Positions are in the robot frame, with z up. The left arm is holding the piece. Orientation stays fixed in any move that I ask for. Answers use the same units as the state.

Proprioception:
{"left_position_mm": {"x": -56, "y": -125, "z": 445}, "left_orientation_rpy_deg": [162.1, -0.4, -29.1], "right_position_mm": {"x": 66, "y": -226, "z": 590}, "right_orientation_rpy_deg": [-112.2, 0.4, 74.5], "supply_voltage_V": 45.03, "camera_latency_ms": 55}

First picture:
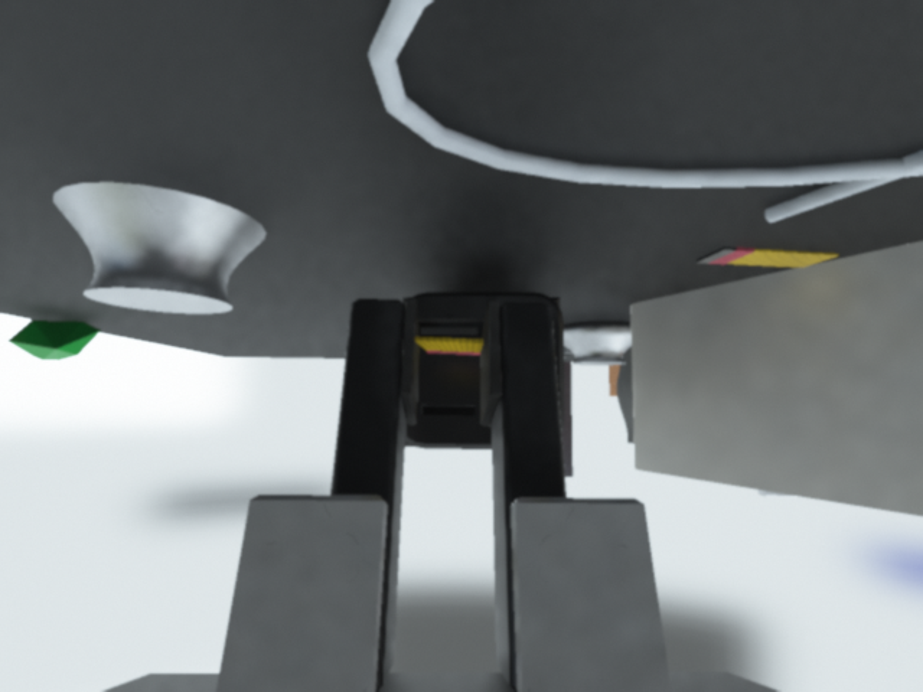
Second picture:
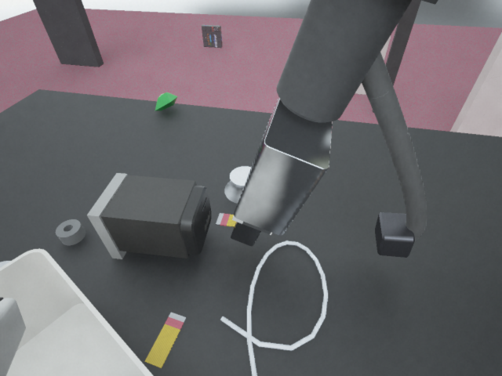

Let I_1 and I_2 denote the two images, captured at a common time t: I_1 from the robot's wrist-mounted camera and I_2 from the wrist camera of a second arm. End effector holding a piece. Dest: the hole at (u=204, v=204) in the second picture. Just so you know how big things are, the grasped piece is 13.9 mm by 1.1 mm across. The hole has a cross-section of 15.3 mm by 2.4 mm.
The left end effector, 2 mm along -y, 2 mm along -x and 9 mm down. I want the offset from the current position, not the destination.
{"x": -2, "y": -2, "z": -9}
